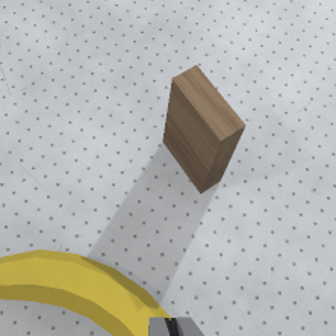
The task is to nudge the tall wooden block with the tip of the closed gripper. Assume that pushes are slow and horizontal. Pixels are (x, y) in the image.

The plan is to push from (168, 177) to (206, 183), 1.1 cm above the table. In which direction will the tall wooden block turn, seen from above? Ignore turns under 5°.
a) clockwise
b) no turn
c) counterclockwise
c
